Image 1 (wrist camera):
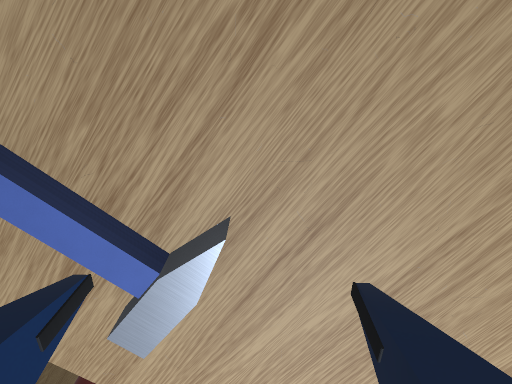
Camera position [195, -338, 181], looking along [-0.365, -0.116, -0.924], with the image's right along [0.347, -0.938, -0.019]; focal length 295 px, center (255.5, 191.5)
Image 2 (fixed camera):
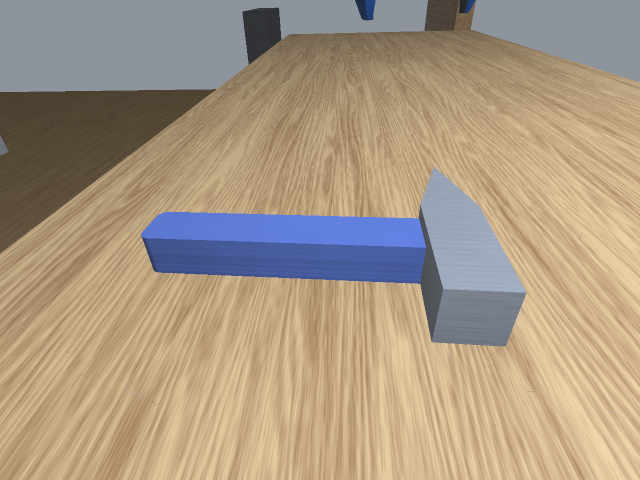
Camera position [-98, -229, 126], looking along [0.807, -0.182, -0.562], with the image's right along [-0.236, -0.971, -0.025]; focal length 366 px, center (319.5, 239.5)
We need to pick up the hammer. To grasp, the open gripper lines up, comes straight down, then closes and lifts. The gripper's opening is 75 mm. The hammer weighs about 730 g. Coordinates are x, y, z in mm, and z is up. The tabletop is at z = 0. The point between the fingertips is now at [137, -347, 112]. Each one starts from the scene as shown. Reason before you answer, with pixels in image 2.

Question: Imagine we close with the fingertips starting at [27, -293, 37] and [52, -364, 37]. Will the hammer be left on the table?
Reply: Open fingertips: [398, 231] and [503, 187]
Their height above the table: 37 mm
Way in: clear.
Between the pads: nothing. They close 6 mm short of it.
Answer: Yes.

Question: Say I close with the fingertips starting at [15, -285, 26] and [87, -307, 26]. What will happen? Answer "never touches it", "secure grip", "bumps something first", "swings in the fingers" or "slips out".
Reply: Open fingertips: [391, 269] and [377, 190]
Their height above the table: 26 mm
Way in: clear.
Between the pads: nothing. They close 3 mm short of it.
Answer: never touches it
